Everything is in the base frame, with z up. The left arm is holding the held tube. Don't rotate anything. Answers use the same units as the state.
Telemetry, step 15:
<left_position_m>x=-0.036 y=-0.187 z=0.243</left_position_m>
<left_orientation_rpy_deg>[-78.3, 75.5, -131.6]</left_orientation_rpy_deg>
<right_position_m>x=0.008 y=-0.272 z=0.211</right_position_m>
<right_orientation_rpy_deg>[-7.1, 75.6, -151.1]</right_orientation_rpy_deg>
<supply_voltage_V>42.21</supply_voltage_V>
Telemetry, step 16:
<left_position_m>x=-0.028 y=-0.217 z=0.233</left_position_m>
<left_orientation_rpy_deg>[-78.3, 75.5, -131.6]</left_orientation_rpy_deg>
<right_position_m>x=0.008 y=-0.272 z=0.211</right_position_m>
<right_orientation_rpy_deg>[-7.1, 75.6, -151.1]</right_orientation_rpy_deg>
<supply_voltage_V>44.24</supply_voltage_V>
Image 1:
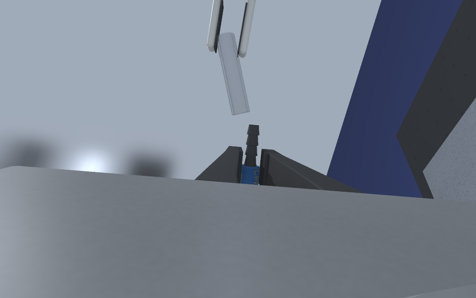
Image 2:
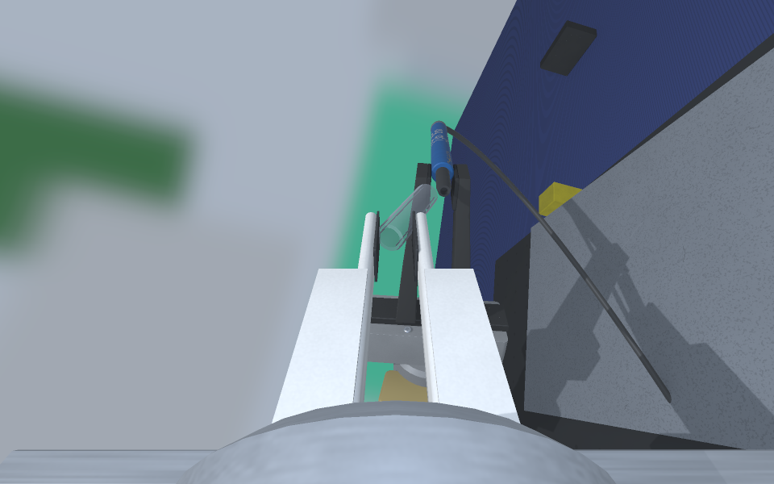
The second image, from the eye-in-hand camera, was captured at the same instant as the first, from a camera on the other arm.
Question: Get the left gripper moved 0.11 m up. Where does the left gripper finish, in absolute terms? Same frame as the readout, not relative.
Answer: x=-0.028 y=-0.217 z=0.343
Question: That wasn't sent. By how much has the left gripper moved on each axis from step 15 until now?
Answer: x=0.008 y=-0.030 z=-0.010
